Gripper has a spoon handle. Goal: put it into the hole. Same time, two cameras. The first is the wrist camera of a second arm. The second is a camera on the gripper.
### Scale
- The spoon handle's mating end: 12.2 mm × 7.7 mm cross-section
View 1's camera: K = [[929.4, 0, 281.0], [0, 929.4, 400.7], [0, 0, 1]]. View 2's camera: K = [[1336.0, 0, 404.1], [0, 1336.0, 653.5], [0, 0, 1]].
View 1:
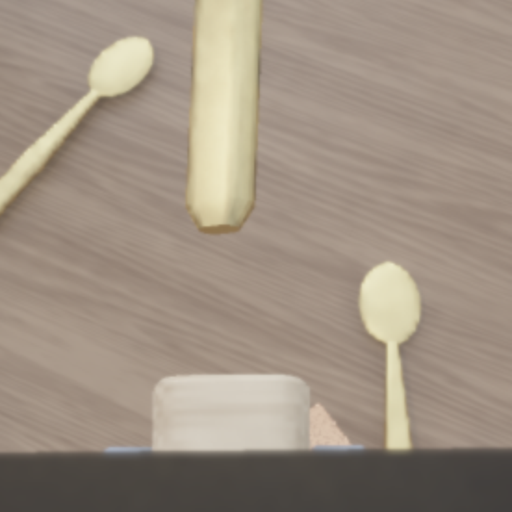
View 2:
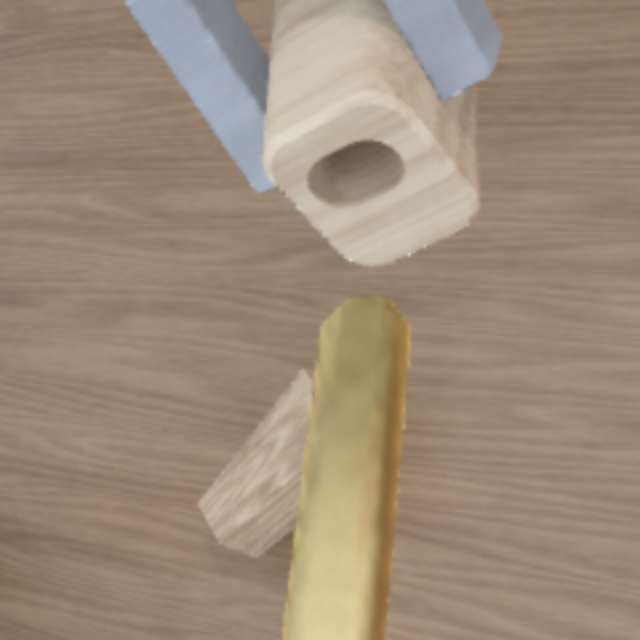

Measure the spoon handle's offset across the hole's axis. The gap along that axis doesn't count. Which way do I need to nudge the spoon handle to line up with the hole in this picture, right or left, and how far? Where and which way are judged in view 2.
Left, 2.3 mm
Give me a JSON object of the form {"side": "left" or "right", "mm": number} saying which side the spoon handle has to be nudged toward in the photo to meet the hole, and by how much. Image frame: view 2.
{"side": "left", "mm": 2.3}
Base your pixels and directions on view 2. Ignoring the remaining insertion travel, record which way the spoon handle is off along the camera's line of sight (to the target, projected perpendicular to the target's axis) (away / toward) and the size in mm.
Toward, 1.8 mm
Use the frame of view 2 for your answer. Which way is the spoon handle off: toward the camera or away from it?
Toward the camera, 1.8 mm.
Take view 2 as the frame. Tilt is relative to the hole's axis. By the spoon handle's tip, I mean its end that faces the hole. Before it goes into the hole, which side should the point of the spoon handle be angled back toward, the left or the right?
It should be angled back toward the left.
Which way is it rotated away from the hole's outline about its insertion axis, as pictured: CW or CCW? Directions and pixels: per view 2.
CW
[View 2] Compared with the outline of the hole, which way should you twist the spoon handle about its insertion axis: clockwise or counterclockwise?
Twist it counterclockwise.
